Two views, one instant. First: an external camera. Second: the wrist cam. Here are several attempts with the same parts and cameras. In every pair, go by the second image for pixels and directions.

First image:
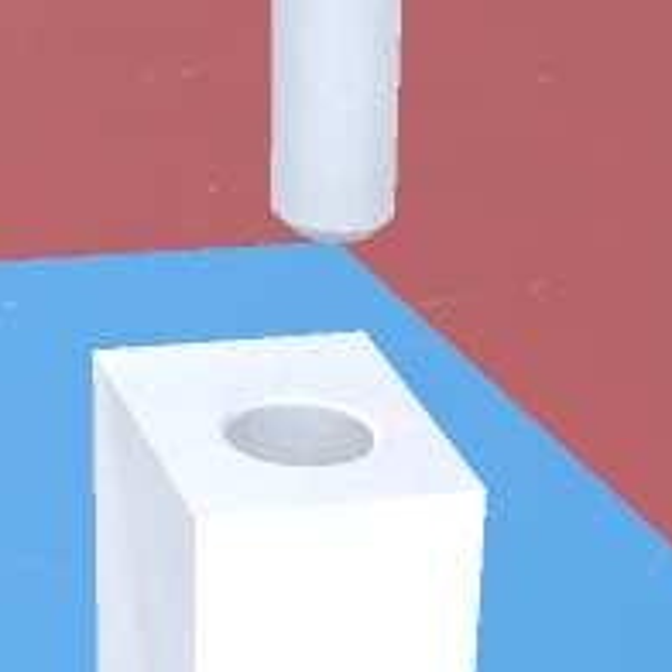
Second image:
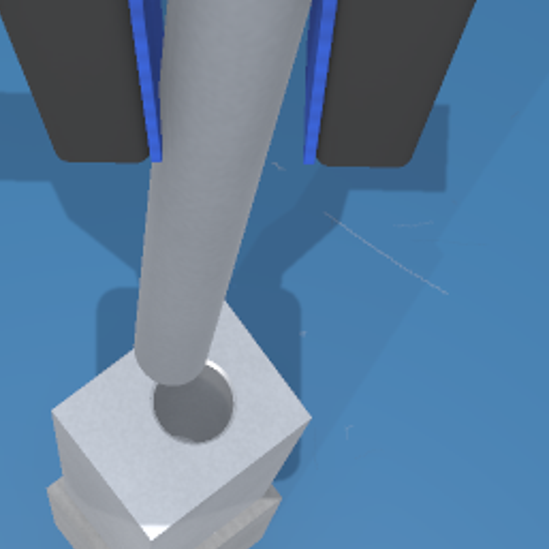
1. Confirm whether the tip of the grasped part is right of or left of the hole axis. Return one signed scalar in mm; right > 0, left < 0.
-4.8
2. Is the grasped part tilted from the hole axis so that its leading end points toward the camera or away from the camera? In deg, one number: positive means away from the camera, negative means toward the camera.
0
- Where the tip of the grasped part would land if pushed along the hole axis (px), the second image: (163, 396)

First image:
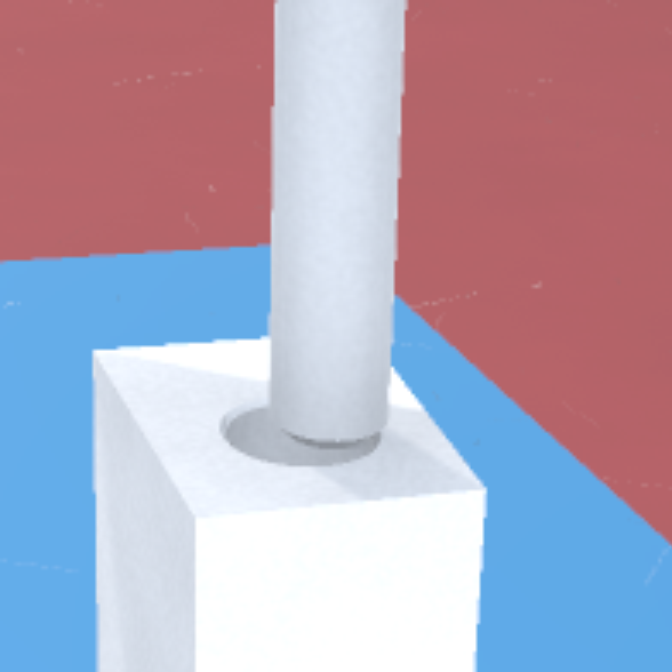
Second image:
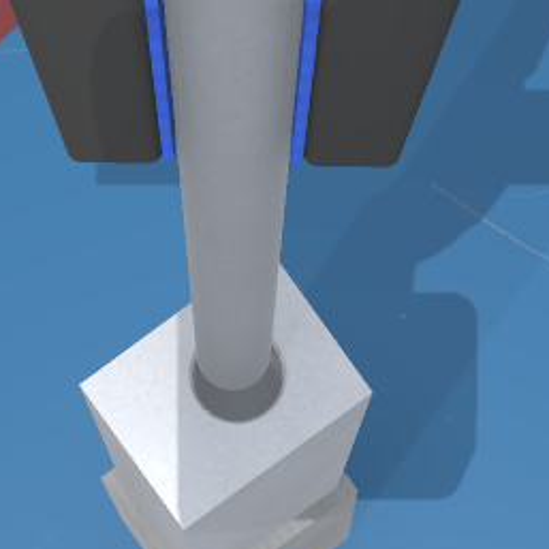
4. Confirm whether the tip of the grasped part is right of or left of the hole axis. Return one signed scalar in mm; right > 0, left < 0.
-0.6
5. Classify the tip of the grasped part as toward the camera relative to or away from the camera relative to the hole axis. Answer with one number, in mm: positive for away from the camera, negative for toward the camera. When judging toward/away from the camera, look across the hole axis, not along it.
2.3
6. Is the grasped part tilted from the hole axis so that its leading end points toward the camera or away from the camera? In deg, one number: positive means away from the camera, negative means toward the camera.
0
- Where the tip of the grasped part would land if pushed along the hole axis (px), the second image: (233, 358)

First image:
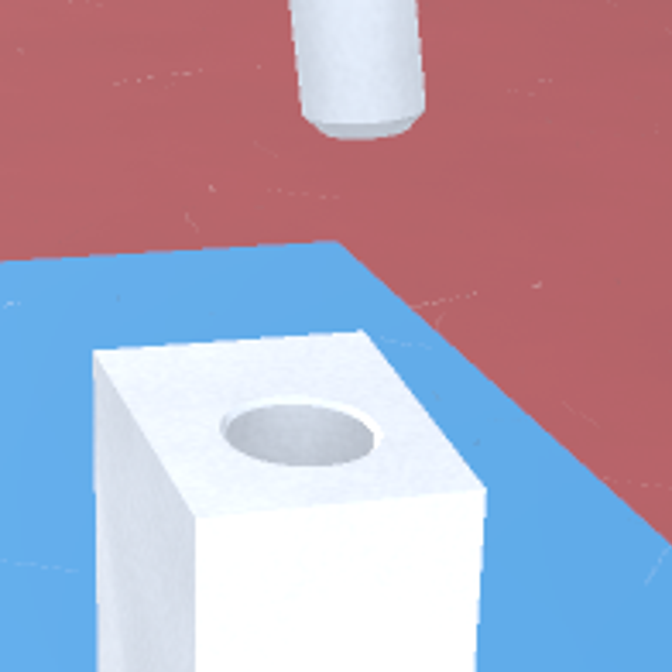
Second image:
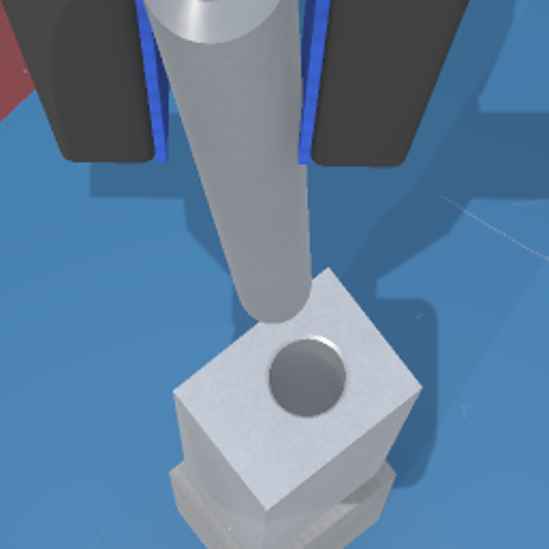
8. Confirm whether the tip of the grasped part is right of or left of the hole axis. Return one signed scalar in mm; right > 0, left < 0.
-6.9
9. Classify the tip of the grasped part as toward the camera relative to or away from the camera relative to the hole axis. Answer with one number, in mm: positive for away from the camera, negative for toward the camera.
1.7
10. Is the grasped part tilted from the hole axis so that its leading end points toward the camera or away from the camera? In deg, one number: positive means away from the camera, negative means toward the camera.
11
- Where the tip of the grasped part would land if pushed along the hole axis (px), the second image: (268, 360)
